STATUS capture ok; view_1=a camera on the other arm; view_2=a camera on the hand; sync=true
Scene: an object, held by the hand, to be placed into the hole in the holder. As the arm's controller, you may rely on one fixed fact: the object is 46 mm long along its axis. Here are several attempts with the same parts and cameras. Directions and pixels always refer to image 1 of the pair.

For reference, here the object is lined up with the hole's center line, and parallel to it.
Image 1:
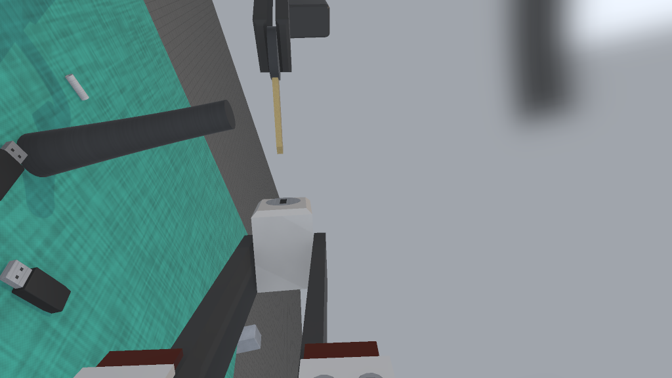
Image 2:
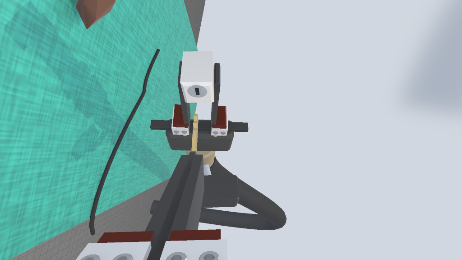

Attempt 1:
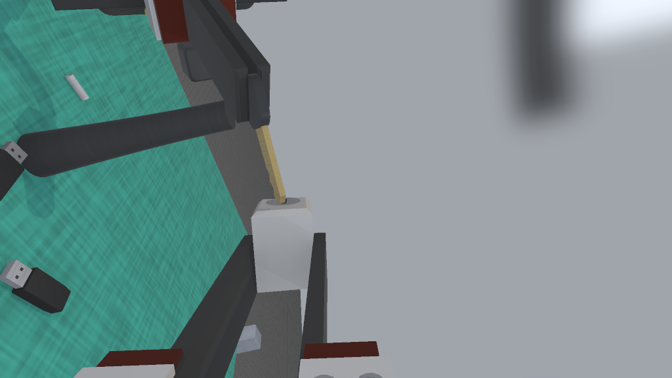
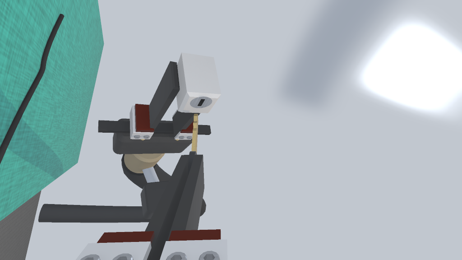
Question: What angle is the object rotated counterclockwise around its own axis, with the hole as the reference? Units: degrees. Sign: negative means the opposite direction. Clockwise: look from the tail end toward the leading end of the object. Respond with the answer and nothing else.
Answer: 23

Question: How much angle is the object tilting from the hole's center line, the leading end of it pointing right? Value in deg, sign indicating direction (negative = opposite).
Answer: 11

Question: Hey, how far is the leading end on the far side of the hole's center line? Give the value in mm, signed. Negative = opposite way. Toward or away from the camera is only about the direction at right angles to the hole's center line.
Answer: -12

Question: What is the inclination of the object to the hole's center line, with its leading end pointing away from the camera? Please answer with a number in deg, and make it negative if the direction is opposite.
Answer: -3

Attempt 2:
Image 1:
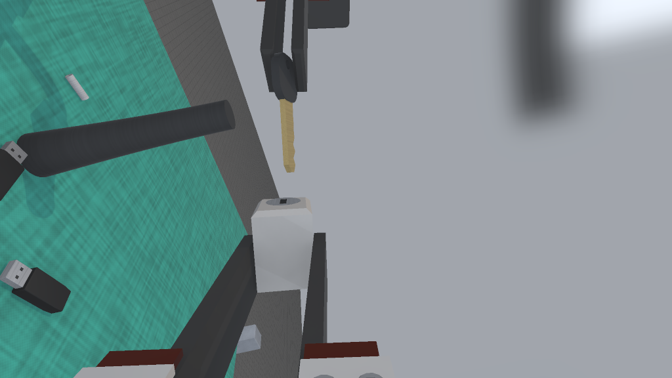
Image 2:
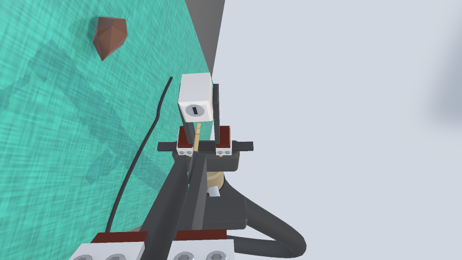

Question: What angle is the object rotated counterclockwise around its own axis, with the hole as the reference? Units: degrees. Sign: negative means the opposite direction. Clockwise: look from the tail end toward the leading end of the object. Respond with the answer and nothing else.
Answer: -20

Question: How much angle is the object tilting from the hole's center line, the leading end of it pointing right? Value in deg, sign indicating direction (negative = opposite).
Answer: 0

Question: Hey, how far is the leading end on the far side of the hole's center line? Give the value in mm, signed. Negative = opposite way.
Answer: 0

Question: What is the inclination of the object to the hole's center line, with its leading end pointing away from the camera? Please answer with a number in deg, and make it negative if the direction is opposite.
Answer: -9
